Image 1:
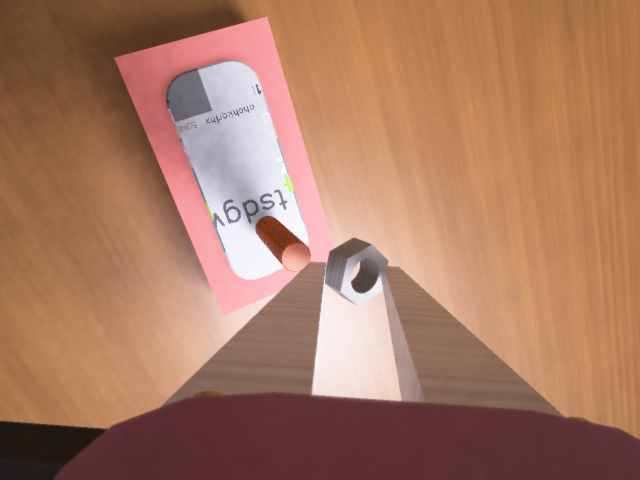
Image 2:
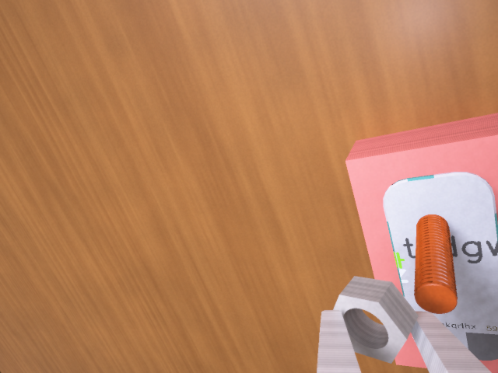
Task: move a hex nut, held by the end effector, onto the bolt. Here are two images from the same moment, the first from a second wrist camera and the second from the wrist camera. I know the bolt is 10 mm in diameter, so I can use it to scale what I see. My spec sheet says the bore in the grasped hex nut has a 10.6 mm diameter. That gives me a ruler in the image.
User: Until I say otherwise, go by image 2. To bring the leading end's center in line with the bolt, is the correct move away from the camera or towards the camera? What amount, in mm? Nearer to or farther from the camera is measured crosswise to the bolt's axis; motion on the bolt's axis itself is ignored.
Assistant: Away, 2.8 mm

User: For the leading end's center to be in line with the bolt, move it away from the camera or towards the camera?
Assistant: Away

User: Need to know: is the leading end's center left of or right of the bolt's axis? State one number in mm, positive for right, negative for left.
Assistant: -12.6

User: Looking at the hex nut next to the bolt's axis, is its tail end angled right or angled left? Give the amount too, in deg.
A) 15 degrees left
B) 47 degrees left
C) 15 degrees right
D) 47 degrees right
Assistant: A
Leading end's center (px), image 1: [346, 267]
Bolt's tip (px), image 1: [296, 257]
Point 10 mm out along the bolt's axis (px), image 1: [306, 267]
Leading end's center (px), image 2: [378, 306]
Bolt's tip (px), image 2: [435, 299]
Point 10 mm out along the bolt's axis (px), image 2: [436, 329]
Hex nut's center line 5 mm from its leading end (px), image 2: [370, 319]
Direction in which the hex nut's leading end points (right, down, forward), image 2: [0.64, -0.35, 0.69]
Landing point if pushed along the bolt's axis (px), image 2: [382, 282]
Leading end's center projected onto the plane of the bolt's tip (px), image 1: [335, 257]
